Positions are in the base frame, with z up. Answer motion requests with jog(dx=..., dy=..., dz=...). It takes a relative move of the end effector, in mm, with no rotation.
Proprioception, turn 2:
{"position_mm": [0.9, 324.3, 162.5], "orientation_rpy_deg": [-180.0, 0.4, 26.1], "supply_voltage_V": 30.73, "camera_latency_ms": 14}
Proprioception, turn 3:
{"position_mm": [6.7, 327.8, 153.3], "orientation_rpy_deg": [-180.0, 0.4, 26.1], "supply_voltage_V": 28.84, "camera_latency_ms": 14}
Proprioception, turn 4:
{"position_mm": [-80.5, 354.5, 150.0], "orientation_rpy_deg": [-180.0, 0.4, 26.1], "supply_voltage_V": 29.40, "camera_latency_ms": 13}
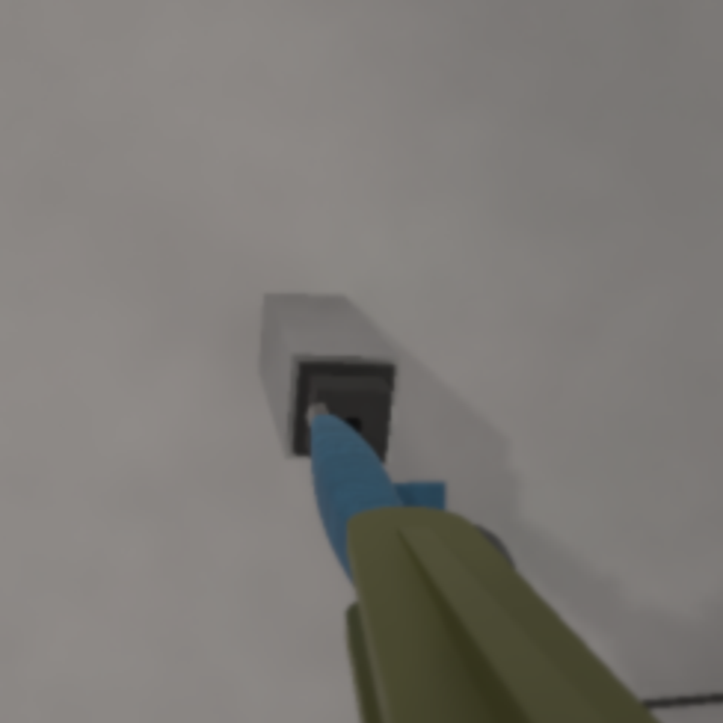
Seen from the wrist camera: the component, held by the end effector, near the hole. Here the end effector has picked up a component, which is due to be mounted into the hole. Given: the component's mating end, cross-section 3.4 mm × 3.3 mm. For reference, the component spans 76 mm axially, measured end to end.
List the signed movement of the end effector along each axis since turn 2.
[-81.4, 30.2, -12.5]

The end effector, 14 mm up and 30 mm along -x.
jog(dx=-30.0, dy=0.0, dz=14.0)

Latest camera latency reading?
13 ms
